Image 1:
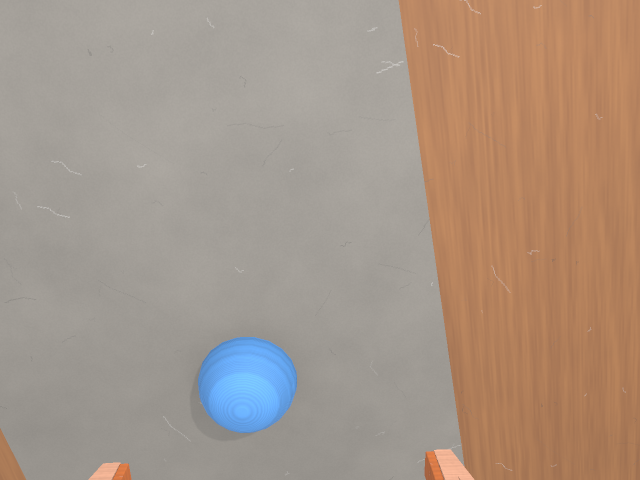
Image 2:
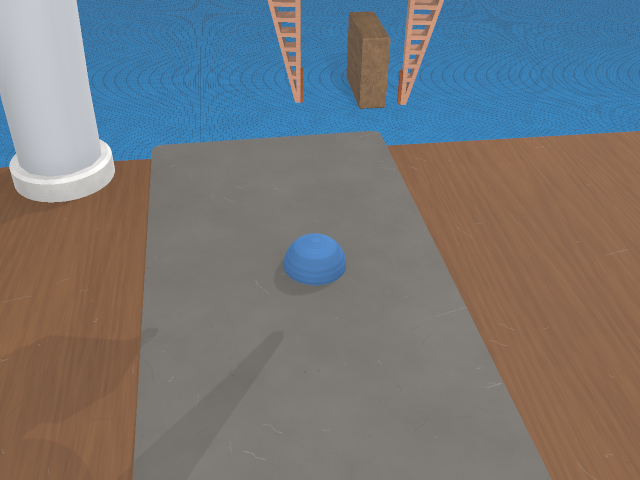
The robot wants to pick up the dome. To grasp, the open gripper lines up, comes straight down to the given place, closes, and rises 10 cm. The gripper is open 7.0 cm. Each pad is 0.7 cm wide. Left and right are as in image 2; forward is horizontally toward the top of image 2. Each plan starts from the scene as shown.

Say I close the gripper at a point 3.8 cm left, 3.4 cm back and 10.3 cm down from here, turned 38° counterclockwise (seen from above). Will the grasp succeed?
No.

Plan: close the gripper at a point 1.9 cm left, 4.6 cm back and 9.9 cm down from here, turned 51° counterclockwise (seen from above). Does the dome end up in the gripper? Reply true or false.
false

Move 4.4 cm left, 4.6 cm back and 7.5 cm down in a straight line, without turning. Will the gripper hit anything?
No
